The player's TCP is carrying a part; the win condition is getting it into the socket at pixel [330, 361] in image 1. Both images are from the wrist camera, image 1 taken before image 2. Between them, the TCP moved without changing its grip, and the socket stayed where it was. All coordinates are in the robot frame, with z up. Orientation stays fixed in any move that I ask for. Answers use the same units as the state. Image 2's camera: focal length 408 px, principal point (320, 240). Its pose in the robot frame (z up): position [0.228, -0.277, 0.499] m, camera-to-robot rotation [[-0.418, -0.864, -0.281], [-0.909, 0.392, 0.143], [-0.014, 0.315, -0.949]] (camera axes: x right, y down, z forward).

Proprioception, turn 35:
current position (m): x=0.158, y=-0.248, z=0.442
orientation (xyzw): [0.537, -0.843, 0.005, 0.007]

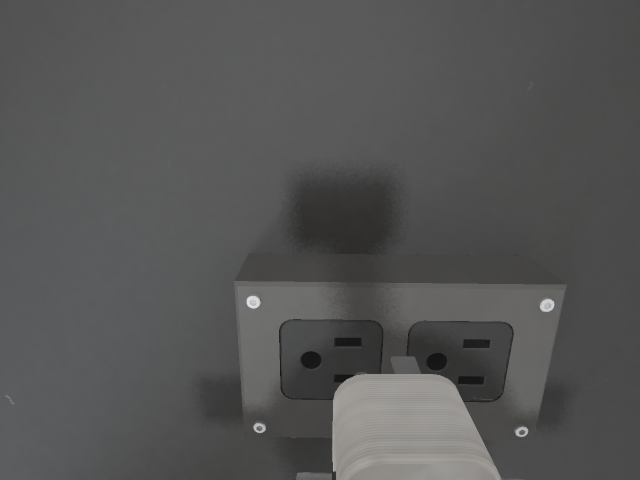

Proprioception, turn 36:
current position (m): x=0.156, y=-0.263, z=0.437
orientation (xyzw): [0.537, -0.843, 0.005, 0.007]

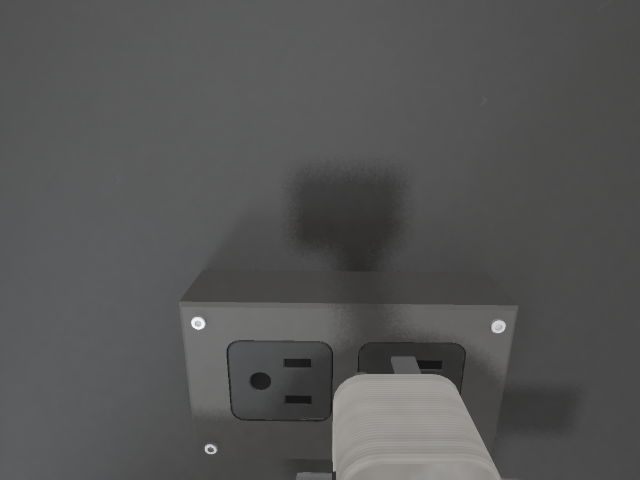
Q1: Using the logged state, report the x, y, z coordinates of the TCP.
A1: x=0.156, y=-0.263, z=0.437
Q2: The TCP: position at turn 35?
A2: x=0.158, y=-0.248, z=0.442
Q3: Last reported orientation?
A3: [0.537, -0.843, 0.005, 0.007]
